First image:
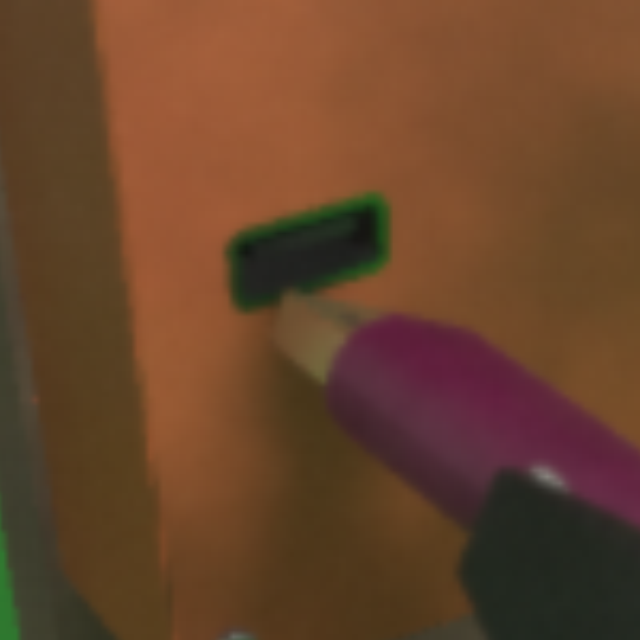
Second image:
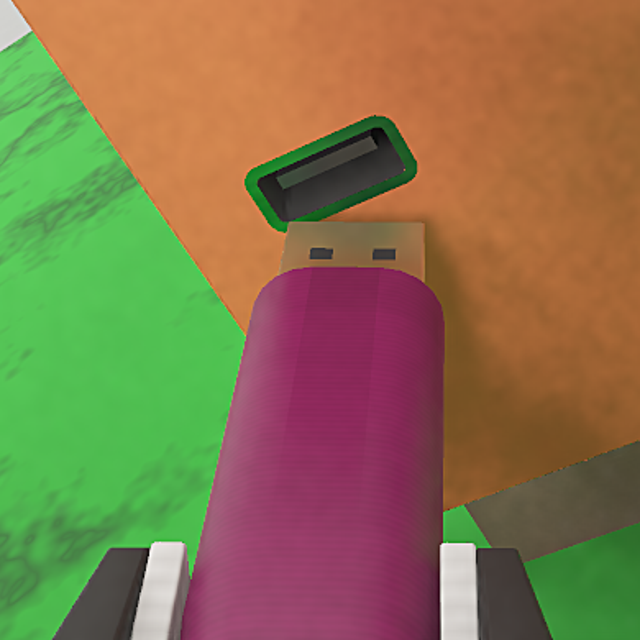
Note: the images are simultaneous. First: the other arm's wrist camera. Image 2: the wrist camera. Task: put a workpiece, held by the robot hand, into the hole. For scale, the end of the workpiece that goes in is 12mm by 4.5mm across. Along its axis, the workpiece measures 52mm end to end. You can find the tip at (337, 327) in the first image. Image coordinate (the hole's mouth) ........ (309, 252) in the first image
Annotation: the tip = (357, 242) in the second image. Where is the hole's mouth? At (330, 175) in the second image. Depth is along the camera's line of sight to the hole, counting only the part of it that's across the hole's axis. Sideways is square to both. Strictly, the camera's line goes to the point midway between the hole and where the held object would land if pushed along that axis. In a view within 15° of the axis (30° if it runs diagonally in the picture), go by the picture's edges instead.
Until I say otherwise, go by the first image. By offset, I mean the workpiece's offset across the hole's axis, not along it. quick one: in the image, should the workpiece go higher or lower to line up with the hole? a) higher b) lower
a
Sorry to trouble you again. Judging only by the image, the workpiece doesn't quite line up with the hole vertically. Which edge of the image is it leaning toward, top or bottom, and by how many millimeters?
Bottom, 3.1 mm
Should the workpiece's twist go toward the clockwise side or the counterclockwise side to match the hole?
counterclockwise
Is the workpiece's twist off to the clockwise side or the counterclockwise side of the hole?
clockwise
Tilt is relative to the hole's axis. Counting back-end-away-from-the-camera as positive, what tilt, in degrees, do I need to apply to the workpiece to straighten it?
2.1 degrees
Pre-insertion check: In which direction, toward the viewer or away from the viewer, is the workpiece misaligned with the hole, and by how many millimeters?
Away from the viewer, 4.0 mm
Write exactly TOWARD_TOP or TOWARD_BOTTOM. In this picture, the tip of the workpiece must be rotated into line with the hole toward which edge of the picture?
TOWARD_TOP
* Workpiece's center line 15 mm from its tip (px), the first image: (425, 394)
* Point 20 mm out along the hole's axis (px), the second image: (316, 307)
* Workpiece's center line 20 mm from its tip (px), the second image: (341, 376)
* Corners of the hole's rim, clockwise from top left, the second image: (253, 180), (380, 123), (408, 170), (282, 224)
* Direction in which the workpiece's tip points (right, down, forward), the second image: [0.03, -0.47, 0.88]
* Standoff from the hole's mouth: 4.1 mm
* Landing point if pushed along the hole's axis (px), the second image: (359, 218)
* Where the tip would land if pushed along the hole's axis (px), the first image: (315, 307)
